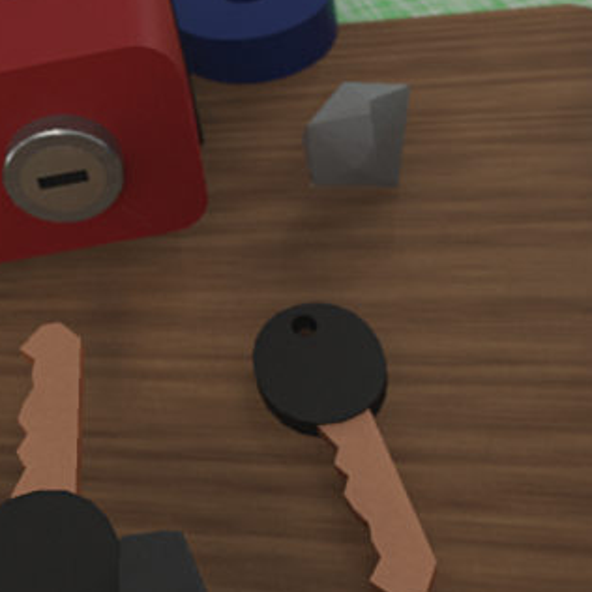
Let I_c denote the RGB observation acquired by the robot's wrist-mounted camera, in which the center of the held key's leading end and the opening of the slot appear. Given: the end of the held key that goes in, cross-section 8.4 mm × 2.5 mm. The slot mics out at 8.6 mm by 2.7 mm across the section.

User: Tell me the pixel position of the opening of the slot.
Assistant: (63, 179)

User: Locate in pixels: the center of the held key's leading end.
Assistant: (53, 330)

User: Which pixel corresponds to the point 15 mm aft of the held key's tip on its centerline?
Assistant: (45, 440)

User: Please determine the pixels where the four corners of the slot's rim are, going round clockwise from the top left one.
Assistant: (36, 178), (86, 168), (90, 180), (40, 189)

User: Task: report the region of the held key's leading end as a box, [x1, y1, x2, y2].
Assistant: [41, 322, 64, 337]

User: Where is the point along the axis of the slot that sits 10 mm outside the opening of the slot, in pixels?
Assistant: (60, 224)

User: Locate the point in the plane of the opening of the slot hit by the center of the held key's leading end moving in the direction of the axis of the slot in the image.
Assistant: (63, 178)

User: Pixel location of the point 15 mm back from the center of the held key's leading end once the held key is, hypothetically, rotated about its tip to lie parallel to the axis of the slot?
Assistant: (45, 440)
